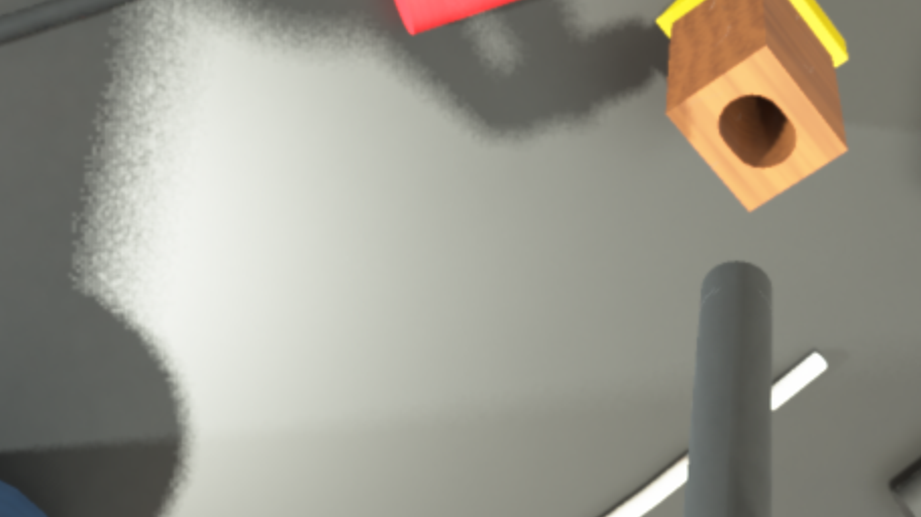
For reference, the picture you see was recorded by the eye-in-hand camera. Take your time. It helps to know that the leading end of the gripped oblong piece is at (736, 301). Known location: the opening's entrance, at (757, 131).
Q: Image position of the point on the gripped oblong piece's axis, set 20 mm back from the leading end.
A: (733, 394)
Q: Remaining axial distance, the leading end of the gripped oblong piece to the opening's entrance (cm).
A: 5.64 cm
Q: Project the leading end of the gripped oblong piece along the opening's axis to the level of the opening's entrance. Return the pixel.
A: (732, 103)
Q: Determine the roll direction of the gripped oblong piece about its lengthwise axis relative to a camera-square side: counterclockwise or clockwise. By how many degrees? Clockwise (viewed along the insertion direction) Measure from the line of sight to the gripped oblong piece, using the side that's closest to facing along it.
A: 1 degree counterclockwise
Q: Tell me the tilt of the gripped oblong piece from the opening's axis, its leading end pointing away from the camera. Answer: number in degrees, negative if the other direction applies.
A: +2
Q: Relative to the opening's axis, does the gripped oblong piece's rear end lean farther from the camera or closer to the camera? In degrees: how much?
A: 2 degrees closer
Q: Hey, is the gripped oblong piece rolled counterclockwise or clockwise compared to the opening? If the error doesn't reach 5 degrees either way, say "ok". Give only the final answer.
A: clockwise
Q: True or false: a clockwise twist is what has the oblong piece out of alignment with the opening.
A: True
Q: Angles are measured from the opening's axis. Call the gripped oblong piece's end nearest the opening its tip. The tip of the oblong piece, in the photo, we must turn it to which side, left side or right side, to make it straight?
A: left
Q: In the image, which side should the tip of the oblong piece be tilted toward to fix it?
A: Left
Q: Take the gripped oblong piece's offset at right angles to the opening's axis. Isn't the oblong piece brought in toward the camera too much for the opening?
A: Yes
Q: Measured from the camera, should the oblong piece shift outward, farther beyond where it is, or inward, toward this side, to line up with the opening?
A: Outward
